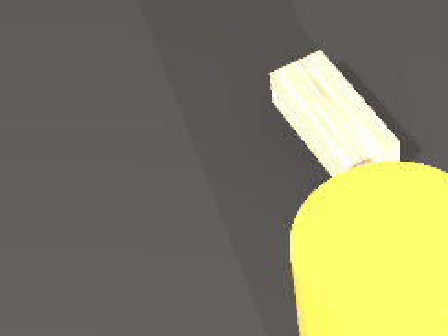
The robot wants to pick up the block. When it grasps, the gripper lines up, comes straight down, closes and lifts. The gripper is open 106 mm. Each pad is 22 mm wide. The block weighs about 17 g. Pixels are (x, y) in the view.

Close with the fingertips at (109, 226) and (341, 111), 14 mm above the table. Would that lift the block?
No
